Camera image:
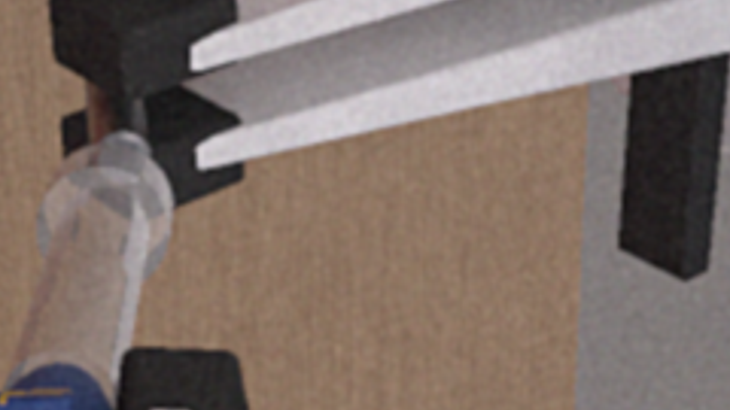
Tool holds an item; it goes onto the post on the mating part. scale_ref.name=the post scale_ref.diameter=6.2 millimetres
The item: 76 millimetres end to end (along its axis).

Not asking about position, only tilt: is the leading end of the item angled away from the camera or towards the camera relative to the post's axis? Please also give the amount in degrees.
13 degrees away
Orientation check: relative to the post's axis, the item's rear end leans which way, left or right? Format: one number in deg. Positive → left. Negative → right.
6
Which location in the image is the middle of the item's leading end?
(108, 205)
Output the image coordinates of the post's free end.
(121, 161)
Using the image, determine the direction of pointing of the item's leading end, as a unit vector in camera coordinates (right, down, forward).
[0.09, -0.34, 0.93]
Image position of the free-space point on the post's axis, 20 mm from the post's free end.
(134, 257)
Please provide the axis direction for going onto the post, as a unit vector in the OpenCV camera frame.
[-0.03, -0.53, 0.85]
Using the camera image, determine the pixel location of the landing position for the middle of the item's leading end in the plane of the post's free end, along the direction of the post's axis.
(103, 161)
